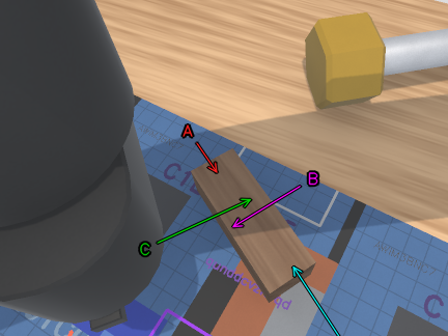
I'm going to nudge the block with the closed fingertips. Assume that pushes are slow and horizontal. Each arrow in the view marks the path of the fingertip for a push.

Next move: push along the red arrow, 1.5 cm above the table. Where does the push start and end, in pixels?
From (196, 143) to (216, 171)

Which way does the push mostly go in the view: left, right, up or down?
down

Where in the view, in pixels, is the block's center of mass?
(250, 222)

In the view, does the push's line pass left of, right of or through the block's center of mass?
Through it

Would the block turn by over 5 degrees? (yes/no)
no
